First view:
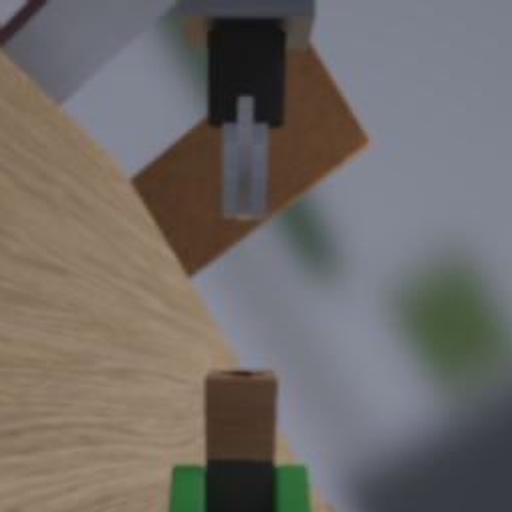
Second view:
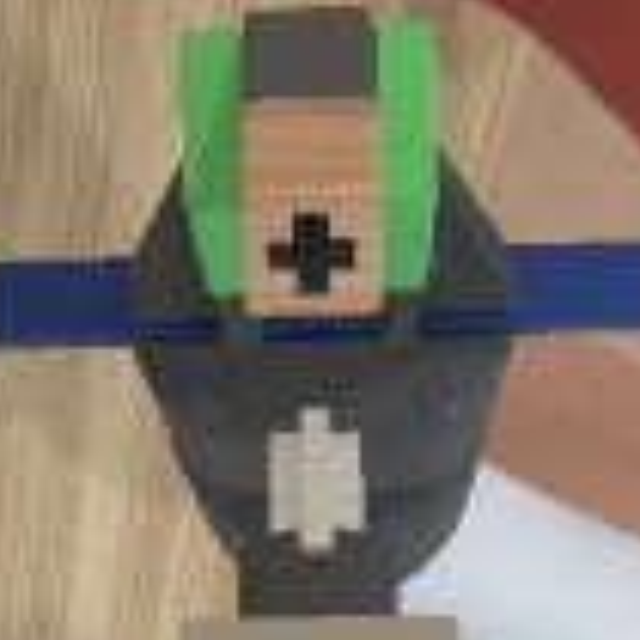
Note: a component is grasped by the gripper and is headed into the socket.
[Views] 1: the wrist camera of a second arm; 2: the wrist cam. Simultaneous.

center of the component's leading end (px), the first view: (244,217)
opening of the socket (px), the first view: (241,373)
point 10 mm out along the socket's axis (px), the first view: (242,320)
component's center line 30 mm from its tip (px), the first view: (247,18)
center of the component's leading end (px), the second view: (315,442)
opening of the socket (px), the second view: (311,255)
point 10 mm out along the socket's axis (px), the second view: (312,318)
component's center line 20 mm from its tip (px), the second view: (318,601)
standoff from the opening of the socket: 28 mm
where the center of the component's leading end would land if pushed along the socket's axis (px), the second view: (311,255)
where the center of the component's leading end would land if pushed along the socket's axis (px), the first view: (241,373)

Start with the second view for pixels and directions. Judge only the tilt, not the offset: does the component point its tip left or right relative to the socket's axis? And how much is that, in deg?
0.0°
